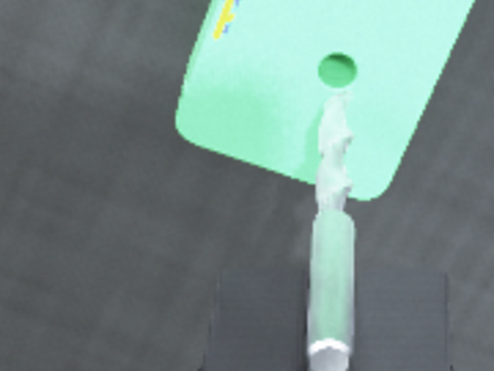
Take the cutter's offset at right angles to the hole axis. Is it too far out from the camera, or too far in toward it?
Too far out from the camera, 3 mm.

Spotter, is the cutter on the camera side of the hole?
No

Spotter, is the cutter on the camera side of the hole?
No
